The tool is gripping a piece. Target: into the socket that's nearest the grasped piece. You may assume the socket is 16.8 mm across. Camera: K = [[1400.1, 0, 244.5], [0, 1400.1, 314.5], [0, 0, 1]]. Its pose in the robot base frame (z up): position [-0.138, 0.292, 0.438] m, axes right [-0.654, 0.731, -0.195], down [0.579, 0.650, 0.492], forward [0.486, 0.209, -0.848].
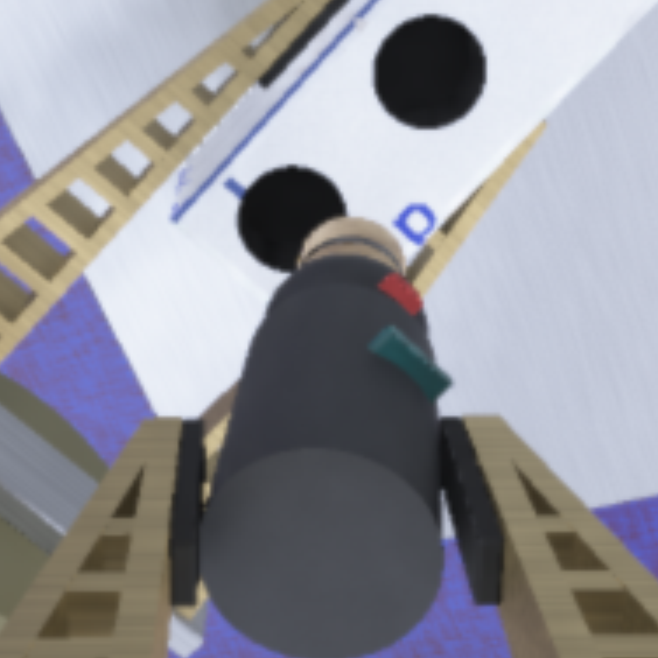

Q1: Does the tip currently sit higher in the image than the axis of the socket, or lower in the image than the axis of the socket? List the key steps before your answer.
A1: Tip at (353, 260), socket at (292, 219)
Gap along the axis ≈ 9.3 mm
Pushed straight in, it lands at (349, 243)
Its miss has a component of 23.7 px toward the bottom of the picture
Scale that way ≈ 6.44 px/mm
Offset = 23.7 / 6.44 = 3.7 mm
Final answer: lower
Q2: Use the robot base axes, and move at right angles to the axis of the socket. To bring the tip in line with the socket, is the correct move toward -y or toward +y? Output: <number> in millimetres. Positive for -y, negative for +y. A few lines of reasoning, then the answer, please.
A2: Move to the right ≈ -8.6 mm, along [-0.66, 0.73, -0.19]
Move toward the bottom of the picture ≈ -3.7 mm, along [0.70, 0.68, 0.20]
y: -8.6 × 0.73 + -3.7 × 0.68 = -8.8 mm
Final answer: +8.8
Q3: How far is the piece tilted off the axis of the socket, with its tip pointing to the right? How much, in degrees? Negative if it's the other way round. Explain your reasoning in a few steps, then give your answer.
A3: Tip at (353, 260)
50 mm back along its center line: (335, 412)
If it were straight, that would be at (385, 383)
The difference has a component of 48.0 px to the left
At about 9.0 px/mm, that's 48.0 / 9.0 = 5.3 mm
Its back end leans asin(5.3 / 50) = 6° that way, so its tip points to the right
Final answer: +6
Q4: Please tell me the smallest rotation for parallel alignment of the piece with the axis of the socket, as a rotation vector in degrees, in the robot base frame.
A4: [-2, -7, 0]
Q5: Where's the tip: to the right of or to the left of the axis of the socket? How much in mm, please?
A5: right, 8.6 mm
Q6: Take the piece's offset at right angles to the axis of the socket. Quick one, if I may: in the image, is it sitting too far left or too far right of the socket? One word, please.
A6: right
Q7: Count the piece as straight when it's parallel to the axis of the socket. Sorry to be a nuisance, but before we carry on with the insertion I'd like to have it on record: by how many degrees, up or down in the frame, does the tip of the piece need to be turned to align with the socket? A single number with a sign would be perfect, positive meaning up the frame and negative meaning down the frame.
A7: -4°
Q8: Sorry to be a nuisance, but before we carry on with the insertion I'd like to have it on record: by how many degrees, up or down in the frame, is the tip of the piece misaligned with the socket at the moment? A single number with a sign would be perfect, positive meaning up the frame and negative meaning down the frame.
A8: +4°
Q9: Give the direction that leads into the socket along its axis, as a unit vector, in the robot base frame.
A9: [0.28, 0.00, -0.96]
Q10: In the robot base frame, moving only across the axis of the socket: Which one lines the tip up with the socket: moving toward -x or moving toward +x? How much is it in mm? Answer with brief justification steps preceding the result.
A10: Move to the right ≈ -8.6 mm, along [-0.66, 0.73, -0.19]
Move toward the bottom of the picture ≈ -3.7 mm, along [0.70, 0.68, 0.20]
x: -8.6 × -0.66 + -3.7 × 0.7 = 3.1 mm
Final answer: +x, 3.1 mm
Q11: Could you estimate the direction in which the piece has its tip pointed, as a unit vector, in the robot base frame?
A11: [0.16, 0.03, -0.99]
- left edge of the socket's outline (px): (236, 219)
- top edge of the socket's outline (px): (292, 165)
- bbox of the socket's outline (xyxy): [236, 165, 347, 273]
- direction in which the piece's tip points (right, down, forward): [0.11, -0.38, 0.92]
